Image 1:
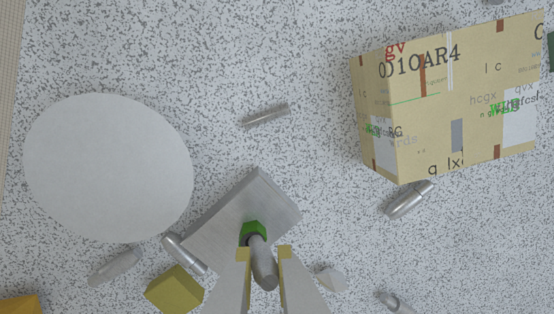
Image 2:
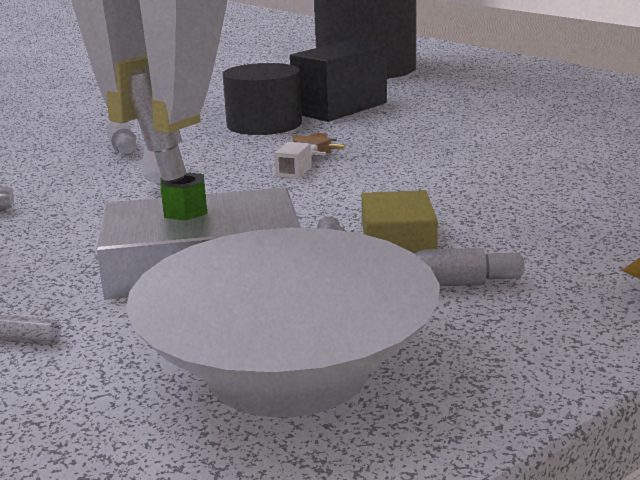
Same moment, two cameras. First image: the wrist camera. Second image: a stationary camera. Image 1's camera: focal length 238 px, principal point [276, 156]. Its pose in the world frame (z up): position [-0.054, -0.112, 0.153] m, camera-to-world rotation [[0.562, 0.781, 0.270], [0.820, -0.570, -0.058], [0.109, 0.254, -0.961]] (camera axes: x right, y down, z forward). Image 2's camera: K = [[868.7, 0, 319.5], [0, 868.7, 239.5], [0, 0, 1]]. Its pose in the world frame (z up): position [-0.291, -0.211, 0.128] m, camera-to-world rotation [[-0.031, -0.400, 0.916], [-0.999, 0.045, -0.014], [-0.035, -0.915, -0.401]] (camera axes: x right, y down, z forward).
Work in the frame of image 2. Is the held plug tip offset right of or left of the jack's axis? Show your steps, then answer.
Tip at [175, 178], jack at [182, 179]
Gap along the axis ≈ 0.8 mm
Pushed straight in, it lands at [175, 180]
Its miss has a component of 6.7 px left
Scale that way ≈ 2.68 px/mm
Offset = 6.7 / 2.68 = 2.5 mm
Answer: Left
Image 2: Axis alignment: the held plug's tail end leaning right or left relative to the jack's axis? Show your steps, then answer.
Tip at [175, 178]
30 mm back along its center line: [151, 103]
If it were straight, that would be at [167, 100]
The difference has a component of 15.5 px left
At about 2.8 px/mm, that's 15.5 / 2.8 = 5.5 mm
Its tail end leans asin(5.5 / 30) = 11° that way, so its tip points right
Answer: Left
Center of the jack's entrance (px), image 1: [252, 242]
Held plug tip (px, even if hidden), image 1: [255, 240]
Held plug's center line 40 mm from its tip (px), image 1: [268, 280]
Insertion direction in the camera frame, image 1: [-0.11, -0.25, 0.96]
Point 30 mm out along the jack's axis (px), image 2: [174, 102]
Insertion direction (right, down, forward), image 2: [0.04, 0.92, 0.40]
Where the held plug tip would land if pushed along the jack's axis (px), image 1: [255, 240]
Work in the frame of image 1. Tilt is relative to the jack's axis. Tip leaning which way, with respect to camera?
Away from the camera.
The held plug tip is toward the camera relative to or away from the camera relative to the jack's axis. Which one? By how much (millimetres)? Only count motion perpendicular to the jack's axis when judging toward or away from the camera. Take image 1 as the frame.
Toward, 1.9 mm
